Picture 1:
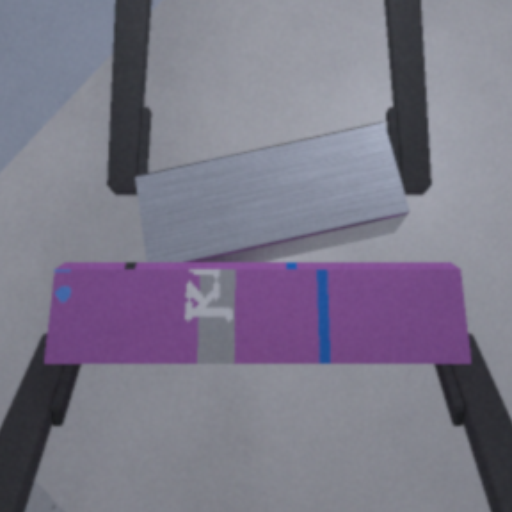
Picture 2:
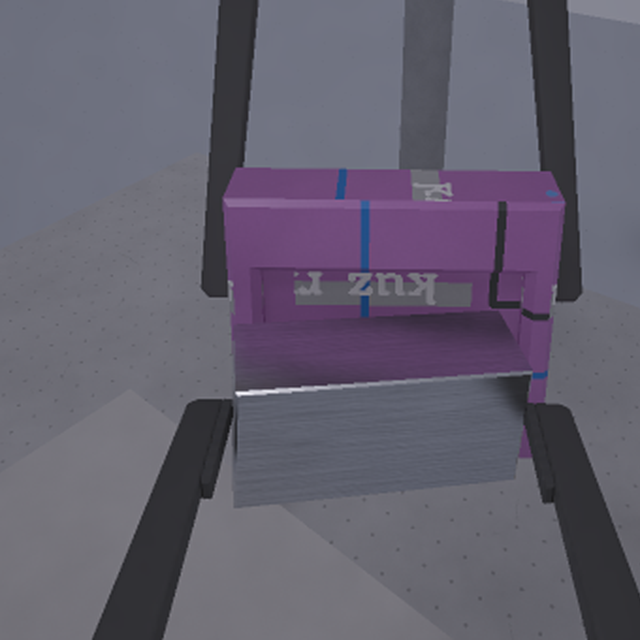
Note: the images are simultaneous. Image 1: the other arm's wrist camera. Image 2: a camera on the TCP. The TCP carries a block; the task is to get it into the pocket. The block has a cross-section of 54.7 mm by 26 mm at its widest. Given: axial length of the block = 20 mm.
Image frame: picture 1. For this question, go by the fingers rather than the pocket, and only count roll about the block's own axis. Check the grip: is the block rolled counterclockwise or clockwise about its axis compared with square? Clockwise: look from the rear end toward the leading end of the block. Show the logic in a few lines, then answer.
Across its leading end, its midline runs from (162,277) to (400,224)
Square in the fingers, that would run from (160,276) to (399,225)
So it's rolled about 4° clockwise
Answer: Clockwise
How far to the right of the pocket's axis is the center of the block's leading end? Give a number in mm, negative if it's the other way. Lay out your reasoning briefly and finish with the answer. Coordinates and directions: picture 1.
Leading end at (282,250), pocket at (257,280)
Gap along the axis ≈ 6.6 mm
Pushed straight in, it lands at (282,282)
Its miss has a component of 25.1 px right
Scale that way ≈ 4.69 px/mm
Offset = 25.1 / 4.69 = 5.4 mm
Answer: 5.4
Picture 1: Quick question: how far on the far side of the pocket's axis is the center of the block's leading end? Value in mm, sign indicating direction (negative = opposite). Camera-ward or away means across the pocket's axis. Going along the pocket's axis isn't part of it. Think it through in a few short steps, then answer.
Picture 1: leading end at (282,250), pocket at (257,280)
Picture 2: leading end at (365,368), pocket at (392,331)
Let g be the gap along the axis, d the offset away from picture 1's camera, and s the offset to the right in picture 1
s ≈ 5.4 mm
In picture 1 it looks 6.1 mm out along the axis: 1.0 g - 0.1 d = 6.1
In picture 2 it looks 7.3 mm out along the axis: 0.6 g + 0.8 d - 0.03 s = 7.3
Solving: g = 6.5 mm, d = 4.4 mm
Answer: 4.4
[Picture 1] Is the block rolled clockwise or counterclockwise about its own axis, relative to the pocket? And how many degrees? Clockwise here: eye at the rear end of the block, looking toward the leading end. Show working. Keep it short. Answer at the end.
Across its leading end, its midline runs from (162,277) to (400,224)
Matched to the pocket, that would run from (160,276) to (399,225)
So it's rolled about 4° clockwise
Answer: 4° clockwise
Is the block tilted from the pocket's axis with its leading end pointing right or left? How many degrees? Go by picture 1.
12° right
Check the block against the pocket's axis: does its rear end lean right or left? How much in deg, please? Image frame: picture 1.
12° left
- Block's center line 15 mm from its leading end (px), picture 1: (267,184)
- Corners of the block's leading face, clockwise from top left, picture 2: (235,324), (495,310), (481,407), (233,427)
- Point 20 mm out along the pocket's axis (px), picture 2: (392,397)
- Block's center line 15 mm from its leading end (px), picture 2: (379,420)
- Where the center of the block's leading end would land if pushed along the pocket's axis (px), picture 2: (366,348)
